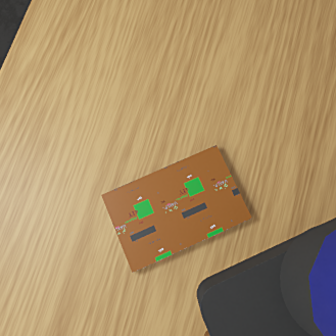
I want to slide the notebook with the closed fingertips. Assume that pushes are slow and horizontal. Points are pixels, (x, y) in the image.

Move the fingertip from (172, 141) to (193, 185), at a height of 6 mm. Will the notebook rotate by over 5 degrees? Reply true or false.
true
